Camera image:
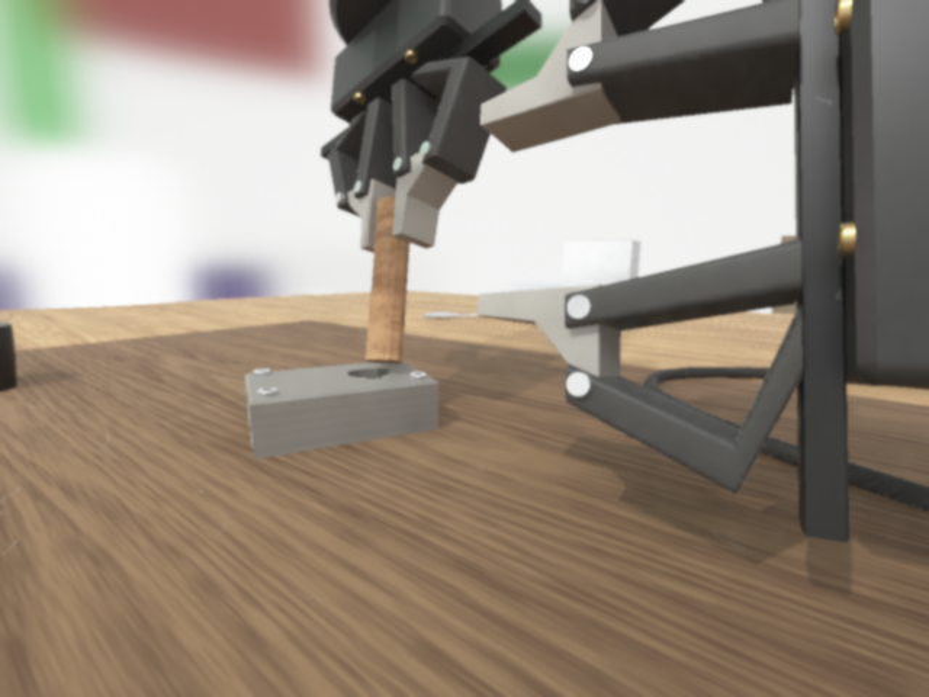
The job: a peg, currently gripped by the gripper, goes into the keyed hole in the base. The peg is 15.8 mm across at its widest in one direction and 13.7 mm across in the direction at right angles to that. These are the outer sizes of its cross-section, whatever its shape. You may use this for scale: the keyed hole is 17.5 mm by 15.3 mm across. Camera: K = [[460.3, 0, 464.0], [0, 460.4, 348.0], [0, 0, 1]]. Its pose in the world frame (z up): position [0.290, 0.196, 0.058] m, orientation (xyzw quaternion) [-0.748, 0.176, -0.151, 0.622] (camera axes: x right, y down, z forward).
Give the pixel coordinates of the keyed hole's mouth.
[368, 372]

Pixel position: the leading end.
[383, 361]

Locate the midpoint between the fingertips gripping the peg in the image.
[396, 247]

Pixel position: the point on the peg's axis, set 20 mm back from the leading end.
[387, 309]

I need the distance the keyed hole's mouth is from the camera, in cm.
17.6 cm

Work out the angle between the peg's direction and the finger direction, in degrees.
0

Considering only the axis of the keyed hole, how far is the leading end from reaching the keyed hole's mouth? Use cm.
0.39 cm

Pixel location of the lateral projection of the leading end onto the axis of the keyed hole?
[368, 362]

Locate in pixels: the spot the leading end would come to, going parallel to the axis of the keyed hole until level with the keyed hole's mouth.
[384, 371]

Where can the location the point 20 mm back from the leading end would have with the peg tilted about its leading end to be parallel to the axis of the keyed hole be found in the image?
[382, 308]

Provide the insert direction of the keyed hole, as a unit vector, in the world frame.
[0.00, 0.00, -1.00]

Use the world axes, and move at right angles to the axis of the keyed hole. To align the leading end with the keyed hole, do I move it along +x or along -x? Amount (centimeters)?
0.55 cm -x

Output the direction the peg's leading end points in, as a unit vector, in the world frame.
[-0.18, -0.27, -0.95]

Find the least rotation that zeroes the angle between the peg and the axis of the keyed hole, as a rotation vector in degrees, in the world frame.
[16, -11, 0]

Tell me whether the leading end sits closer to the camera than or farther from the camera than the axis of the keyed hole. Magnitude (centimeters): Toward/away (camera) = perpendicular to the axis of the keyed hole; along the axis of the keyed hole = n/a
Hard to tell from this view: somewhere between 0.40 cm closer and 0.70 cm farther. A closer look or another angle would help.

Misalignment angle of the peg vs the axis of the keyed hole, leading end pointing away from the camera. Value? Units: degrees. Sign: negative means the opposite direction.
-18

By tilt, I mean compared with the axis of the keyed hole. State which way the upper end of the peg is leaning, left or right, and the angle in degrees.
Right, 6 degrees

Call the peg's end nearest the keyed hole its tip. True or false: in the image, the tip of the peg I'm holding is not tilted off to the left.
False

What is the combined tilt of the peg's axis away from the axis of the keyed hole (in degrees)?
19
